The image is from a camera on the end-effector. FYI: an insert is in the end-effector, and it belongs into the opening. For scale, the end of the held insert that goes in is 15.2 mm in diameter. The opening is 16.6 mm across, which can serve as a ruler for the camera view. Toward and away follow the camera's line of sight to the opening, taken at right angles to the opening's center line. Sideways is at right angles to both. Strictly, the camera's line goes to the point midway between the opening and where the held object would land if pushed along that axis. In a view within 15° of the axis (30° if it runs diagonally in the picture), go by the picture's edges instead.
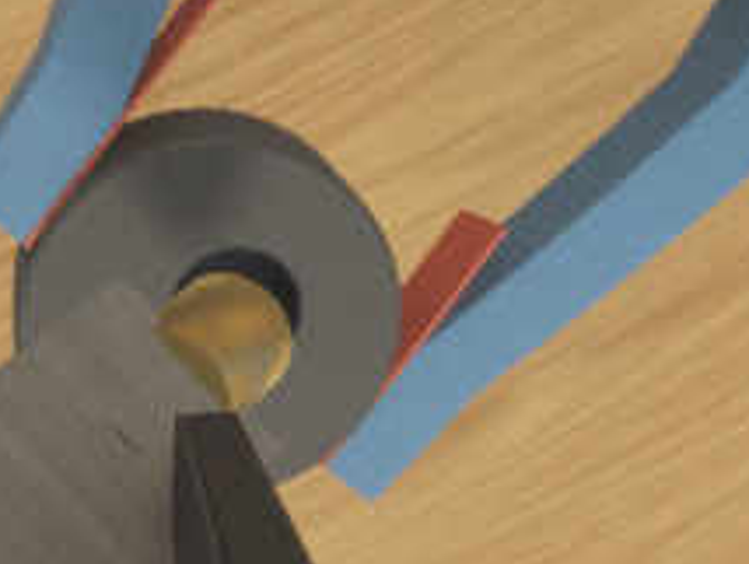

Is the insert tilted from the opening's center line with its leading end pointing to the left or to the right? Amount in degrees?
Right, 30°
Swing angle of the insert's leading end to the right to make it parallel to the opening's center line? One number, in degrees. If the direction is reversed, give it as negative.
-30
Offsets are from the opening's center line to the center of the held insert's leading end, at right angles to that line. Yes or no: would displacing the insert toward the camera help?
No
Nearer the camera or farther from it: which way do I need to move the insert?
Farther from it.
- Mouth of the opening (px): (236, 312)
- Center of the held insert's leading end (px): (233, 332)
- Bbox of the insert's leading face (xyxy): [177, 274, 290, 388]
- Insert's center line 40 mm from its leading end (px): (62, 492)
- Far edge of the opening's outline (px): (258, 366)
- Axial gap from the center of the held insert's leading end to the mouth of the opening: 13.1 mm
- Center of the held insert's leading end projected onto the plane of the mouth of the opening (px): (217, 292)
